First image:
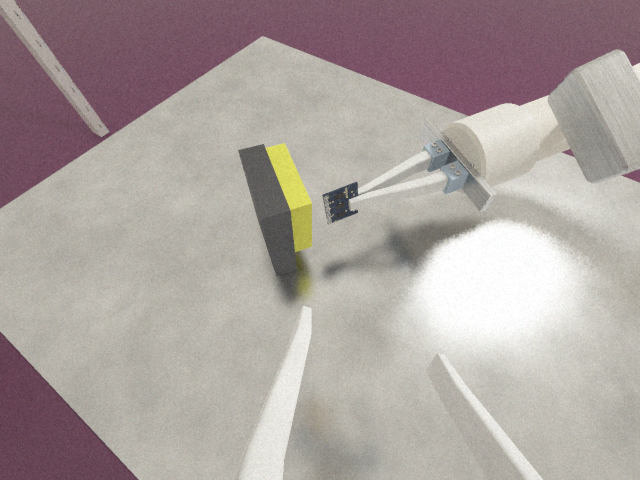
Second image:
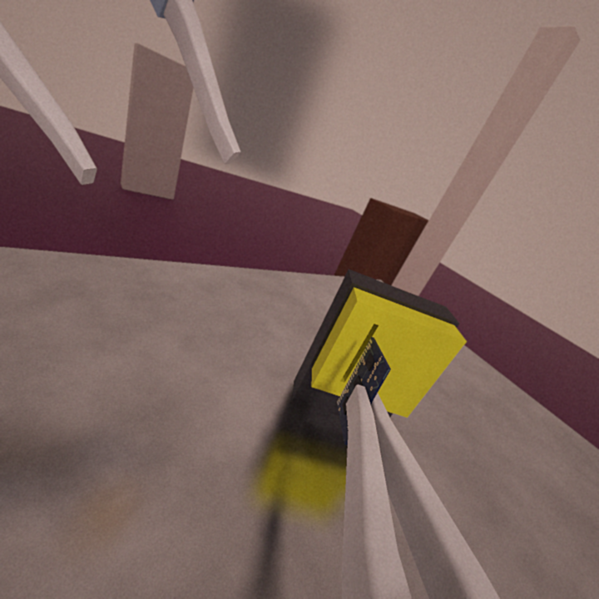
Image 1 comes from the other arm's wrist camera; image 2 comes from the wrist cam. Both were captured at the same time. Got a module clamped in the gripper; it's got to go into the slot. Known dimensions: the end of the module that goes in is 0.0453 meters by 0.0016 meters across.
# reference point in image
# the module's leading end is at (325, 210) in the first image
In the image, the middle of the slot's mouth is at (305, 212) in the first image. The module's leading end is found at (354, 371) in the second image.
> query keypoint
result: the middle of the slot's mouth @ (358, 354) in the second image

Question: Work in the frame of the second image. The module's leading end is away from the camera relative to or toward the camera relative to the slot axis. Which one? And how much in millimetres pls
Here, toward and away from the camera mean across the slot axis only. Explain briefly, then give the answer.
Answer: The second image: leading end at (354, 371), slot at (358, 354)
The first image: leading end at (325, 210), slot at (305, 212)
Let g be the gap along the axis, d the offset away from the second image's camera, and s the offset to the right in the second image
s ≈ -3.9 mm
In the second image it looks 8.4 mm out along the axis: 0.61 g + 0.79 d + 0.01 s = 8.4
In the first image it looks 17.2 mm out along the axis: 0.98 g - 0.18 d = 17.2
Solving: g = 17.1 mm, d = -2.5 mm
=> Toward, 2.5 mm

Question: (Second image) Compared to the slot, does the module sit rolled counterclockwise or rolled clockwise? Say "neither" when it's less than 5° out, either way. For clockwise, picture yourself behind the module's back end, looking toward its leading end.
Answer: neither

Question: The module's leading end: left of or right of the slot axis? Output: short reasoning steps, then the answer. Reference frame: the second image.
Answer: Leading end at (354, 371), slot at (358, 354)
Gap along the axis ≈ 17.0 mm
Pushed straight in, it lands at (351, 352)
Its miss has a component of 6.4 px left
Scale that way ≈ 1.66 px/mm
Offset = 6.4 / 1.66 = 3.9 mm
=> Left

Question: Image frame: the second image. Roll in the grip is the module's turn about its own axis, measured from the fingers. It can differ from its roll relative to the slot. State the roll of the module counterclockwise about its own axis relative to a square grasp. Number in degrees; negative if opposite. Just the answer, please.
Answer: 0

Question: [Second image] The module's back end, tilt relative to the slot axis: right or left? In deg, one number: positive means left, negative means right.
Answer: -5

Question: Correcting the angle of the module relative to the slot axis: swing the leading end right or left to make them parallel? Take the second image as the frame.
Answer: Right

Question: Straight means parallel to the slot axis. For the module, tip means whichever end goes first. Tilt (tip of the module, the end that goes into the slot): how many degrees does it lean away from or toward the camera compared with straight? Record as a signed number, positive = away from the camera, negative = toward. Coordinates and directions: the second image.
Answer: 7°

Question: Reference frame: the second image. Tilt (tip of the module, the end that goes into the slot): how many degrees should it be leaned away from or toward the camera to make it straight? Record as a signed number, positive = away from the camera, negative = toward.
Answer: -7°
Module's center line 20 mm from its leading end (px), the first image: (345, 202)
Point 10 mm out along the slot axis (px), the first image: (316, 209)
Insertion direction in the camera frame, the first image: [-0.94, 0.30, -0.18]
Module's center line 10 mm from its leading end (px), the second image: (358, 381)
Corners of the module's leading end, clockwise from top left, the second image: (371, 336), (373, 337), (339, 402), (337, 401)
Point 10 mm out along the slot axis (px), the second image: (360, 365)
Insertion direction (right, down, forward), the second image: [0.04, -0.45, 0.89]
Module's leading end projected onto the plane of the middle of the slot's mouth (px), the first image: (307, 216)

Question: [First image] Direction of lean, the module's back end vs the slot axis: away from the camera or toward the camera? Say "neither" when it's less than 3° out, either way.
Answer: Toward

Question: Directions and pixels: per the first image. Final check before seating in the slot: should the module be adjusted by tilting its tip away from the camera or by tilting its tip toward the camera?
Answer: It should be adjusted by tilting its tip 7° toward the camera.

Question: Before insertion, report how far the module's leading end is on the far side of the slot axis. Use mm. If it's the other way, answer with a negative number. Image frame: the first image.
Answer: -2.5

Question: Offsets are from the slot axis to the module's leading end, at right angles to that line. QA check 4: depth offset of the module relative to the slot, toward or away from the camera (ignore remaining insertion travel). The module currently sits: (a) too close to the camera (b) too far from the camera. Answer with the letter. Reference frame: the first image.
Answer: a
